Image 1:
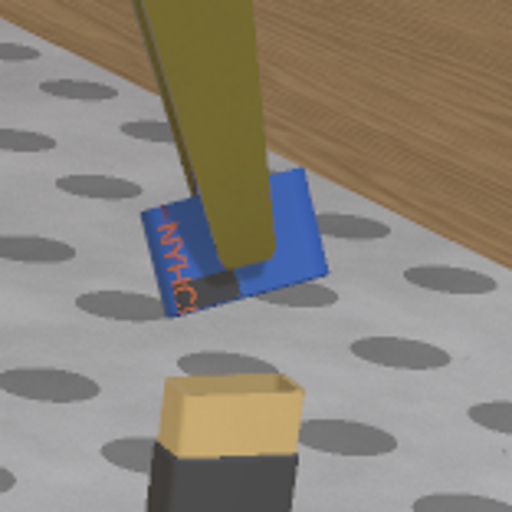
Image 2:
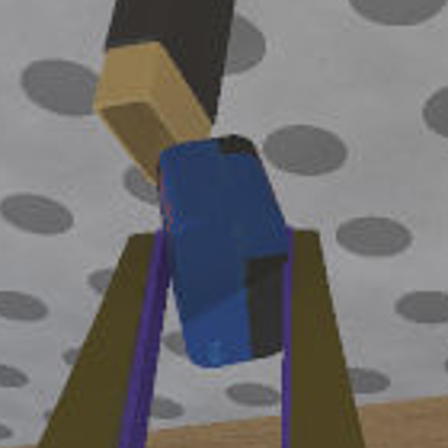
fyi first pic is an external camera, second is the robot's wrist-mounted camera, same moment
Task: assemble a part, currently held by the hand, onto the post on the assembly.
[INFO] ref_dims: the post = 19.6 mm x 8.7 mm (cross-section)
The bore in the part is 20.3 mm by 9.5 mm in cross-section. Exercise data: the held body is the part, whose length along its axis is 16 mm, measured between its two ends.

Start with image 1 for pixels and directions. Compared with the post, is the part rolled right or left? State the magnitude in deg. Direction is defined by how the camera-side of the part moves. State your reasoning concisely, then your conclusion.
Across its leading end, its midline runs from [167, 319] to [327, 275]
Matched to the post, that would run from [172, 317] to [320, 277]
So it's rolled about 19° left
So: left, 19 deg
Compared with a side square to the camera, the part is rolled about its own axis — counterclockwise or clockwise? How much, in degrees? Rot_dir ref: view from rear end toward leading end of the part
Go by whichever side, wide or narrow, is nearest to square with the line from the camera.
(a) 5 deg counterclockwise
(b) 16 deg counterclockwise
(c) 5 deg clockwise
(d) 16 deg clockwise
a
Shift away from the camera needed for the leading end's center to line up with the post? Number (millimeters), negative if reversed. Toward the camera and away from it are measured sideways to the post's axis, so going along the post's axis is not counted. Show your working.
Image 1: leading end at [247, 297], post at [235, 384]
Image 2: leading end at [211, 214], post at [150, 142]
Let g be the gap along the axis, d the offset away from image 1's camera, and s the offset to the right in image 1
s ≈ 0.1 mm
In image 1 it looks 12.7 mm out along the axis: 0.95 g + 0.31 d = 12.7
In image 2 it looks 9.9 mm across the axis (right is positive): 0.99 d + 0.11 s = 9.9
Solving: g = 10.1 mm, d = 10.0 mm
So: -10.0
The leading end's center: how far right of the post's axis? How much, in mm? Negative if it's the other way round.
0.1
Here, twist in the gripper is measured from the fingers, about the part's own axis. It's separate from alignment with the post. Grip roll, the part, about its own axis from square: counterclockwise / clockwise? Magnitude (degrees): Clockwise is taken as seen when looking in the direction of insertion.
0 deg
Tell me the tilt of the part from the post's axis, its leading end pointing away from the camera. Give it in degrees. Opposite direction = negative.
-17
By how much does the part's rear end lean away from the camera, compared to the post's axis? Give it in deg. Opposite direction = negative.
17
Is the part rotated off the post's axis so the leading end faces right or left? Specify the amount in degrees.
right, 22 deg
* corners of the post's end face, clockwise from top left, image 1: [162, 376], [283, 372], [308, 391], [185, 396]
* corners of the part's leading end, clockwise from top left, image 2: [151, 146], [256, 129], [265, 274], [171, 292]
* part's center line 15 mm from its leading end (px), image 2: [233, 285]
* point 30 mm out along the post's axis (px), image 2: [109, 338]
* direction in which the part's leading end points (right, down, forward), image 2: [-0.23, -0.54, 0.81]
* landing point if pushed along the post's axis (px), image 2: [221, 153]
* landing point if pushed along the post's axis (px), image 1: [238, 363]
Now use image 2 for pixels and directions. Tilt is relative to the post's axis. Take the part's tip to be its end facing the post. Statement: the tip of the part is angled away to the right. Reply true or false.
false
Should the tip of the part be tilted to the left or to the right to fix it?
The tip should be tilted to the right.
